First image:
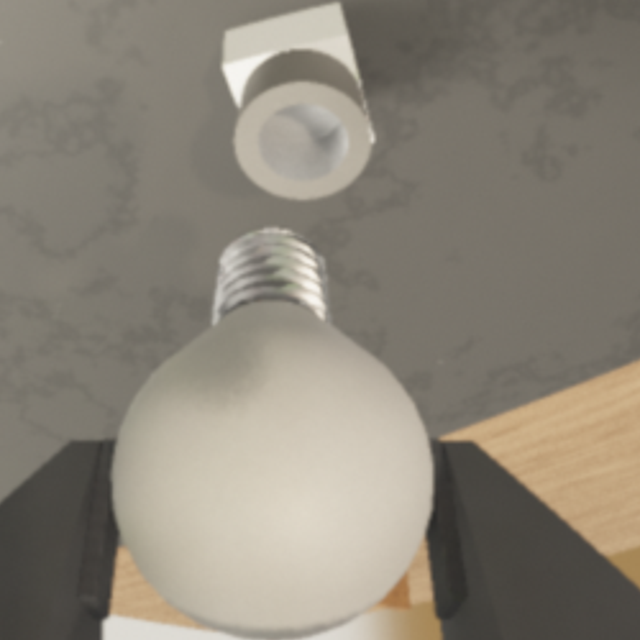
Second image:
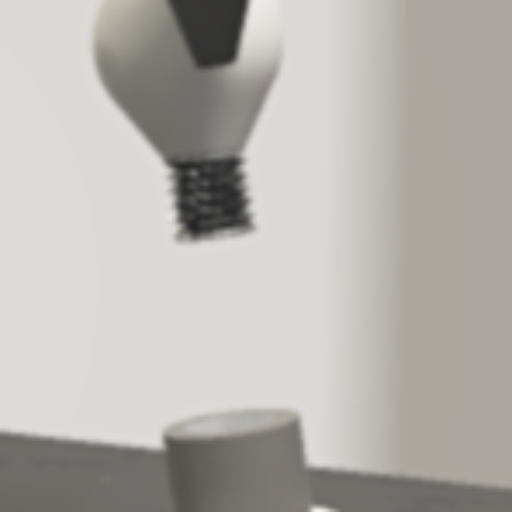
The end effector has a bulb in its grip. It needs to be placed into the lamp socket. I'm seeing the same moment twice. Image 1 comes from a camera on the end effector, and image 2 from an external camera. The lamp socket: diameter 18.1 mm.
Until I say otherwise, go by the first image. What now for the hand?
Shift the bulb 5.5 mm to the right and 1.2 mm toward the viewer. Then guide it straight in.
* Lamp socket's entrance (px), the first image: (303, 143)
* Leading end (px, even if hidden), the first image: (271, 267)
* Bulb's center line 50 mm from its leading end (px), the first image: (272, 569)
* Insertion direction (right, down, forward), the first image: [0.02, -0.79, 0.61]
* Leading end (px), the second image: (215, 235)
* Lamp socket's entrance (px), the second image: (230, 423)
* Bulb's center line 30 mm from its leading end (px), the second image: (193, 85)
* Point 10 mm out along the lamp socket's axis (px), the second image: (223, 374)
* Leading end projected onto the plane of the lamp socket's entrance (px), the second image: (241, 426)
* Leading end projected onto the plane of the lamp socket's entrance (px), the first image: (275, 148)
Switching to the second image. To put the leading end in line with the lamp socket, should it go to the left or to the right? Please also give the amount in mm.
Left, 2.1 mm
